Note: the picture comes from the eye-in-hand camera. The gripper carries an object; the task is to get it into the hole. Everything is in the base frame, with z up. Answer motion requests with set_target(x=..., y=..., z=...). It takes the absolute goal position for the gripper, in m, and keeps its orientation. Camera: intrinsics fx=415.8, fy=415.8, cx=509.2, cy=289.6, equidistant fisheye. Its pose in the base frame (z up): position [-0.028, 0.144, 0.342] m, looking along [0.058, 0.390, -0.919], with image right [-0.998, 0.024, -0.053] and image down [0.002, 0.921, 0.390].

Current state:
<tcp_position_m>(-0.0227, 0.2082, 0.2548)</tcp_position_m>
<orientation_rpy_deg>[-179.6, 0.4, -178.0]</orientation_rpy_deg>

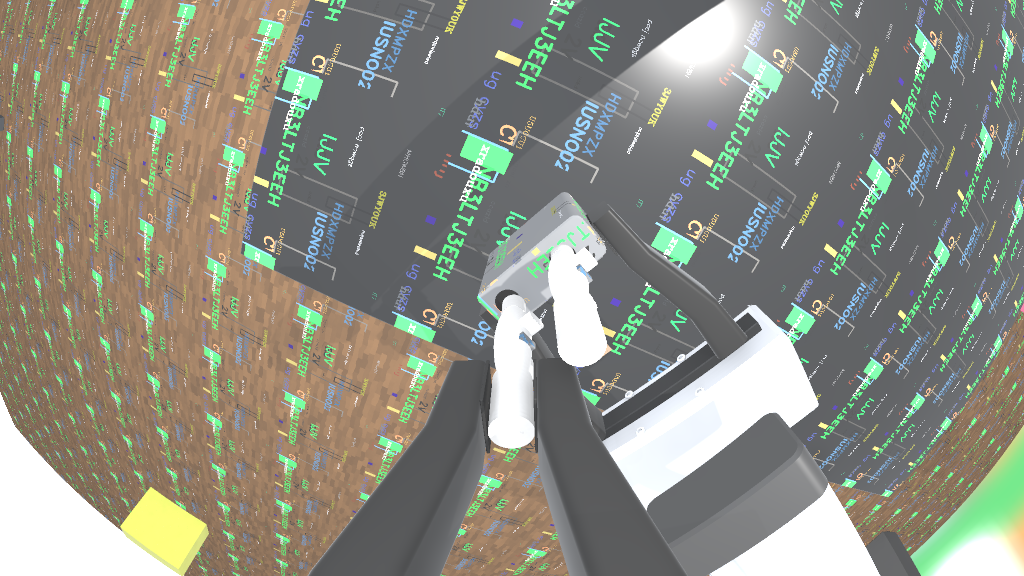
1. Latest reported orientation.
[-179.6, 0.4, -178.0]
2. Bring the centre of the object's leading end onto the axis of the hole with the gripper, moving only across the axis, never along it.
set_target(x=-0.0206, y=0.2074, z=0.2548)
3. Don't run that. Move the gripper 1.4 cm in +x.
set_target(x=-0.0087, y=0.2082, z=0.2548)
